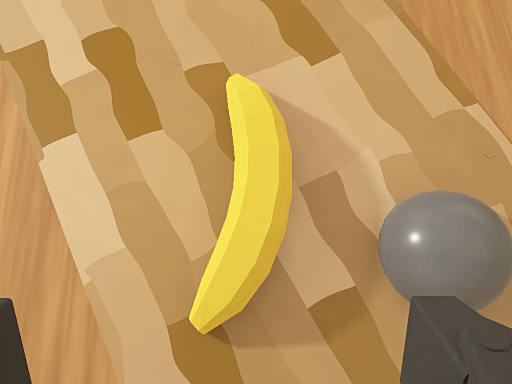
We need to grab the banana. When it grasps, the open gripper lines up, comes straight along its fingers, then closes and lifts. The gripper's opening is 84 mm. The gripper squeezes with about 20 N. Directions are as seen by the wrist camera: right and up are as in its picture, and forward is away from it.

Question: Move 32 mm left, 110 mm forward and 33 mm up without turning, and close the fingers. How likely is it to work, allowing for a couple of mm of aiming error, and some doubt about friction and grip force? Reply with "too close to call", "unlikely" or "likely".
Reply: unlikely

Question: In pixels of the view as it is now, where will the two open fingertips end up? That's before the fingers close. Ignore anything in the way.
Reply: (96, 192) and (257, 191)

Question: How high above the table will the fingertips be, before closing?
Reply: 21 mm

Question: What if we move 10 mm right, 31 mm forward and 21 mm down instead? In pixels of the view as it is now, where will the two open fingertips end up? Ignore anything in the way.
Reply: (121, 369) and (397, 367)
